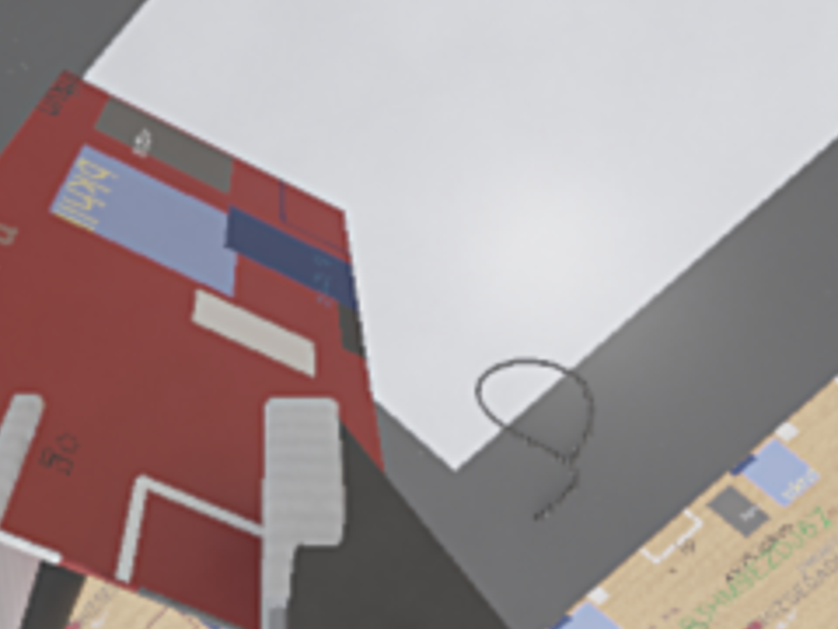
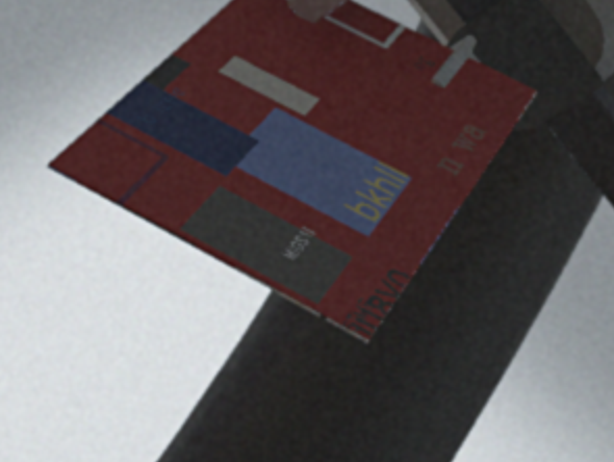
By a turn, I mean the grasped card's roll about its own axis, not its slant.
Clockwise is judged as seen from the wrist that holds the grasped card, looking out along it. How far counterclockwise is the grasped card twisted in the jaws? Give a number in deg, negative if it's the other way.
-28

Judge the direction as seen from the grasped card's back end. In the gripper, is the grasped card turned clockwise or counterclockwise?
Clockwise

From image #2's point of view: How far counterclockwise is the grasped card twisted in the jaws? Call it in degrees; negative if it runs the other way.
+28
